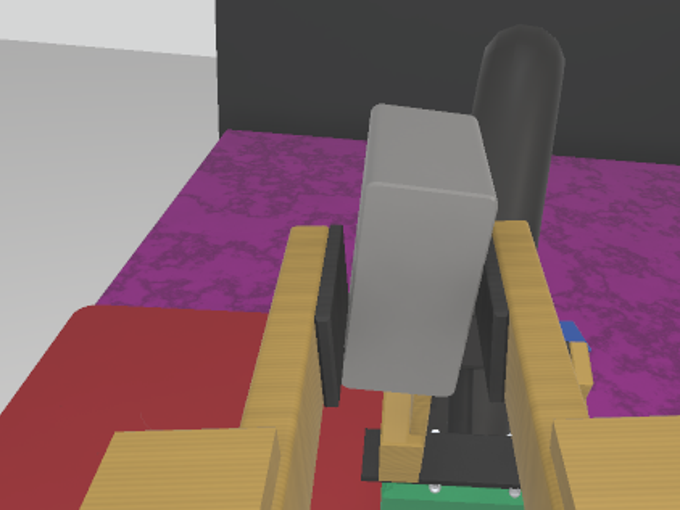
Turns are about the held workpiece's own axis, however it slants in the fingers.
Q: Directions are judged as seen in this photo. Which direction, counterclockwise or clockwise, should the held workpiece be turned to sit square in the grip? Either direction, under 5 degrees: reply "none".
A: counterclockwise
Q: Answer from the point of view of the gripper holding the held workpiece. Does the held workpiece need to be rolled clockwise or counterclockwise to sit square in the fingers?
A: counterclockwise
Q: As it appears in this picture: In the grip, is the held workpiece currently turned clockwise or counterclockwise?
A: clockwise
